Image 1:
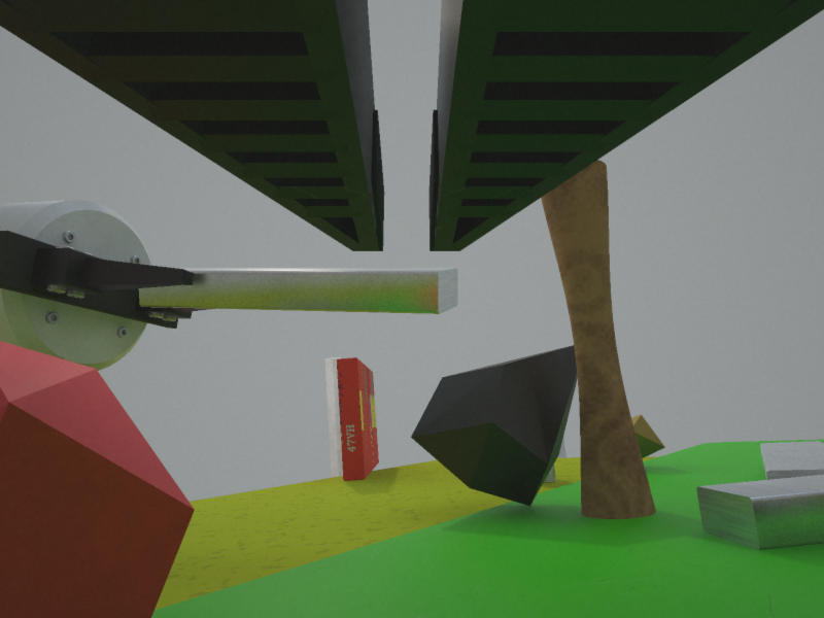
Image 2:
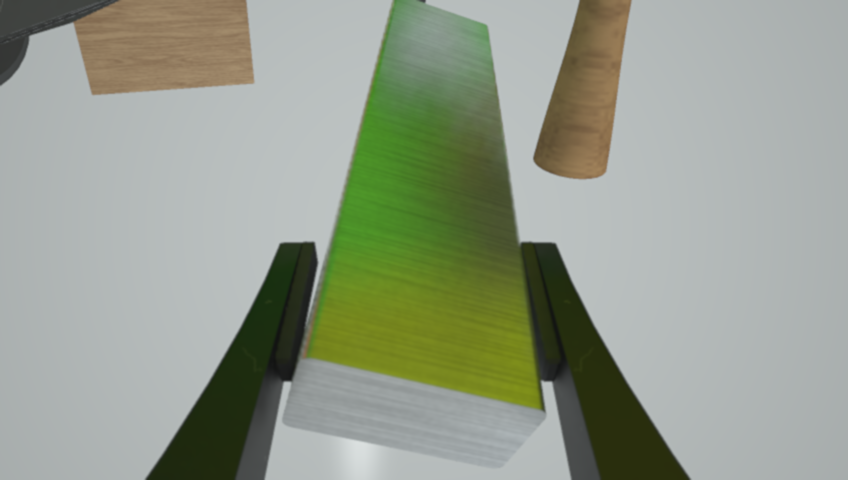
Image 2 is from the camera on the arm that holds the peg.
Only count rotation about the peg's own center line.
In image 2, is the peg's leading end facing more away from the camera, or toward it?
away
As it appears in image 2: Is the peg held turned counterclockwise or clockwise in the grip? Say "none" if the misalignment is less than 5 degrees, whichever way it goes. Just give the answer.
clockwise
